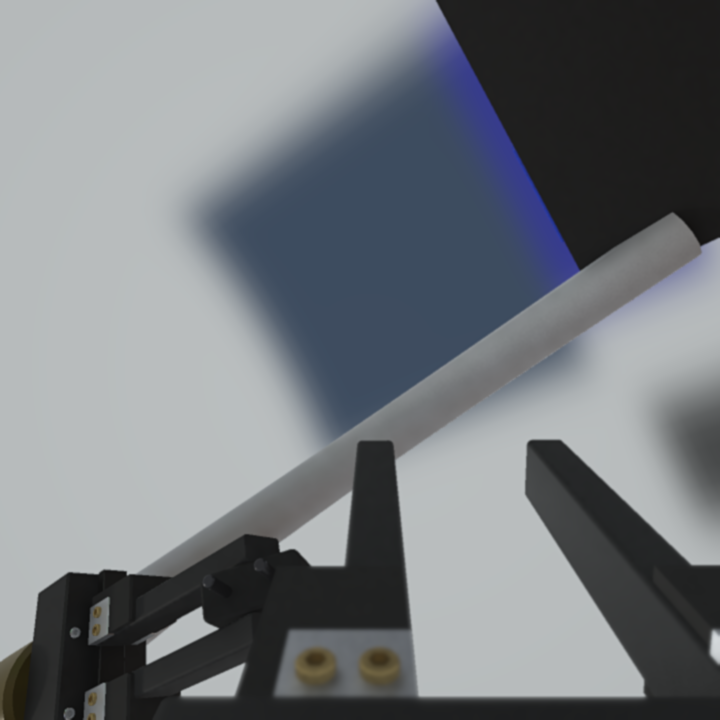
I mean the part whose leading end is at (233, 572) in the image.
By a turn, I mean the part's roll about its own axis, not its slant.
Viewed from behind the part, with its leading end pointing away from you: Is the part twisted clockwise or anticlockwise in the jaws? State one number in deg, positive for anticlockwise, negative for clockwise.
-2
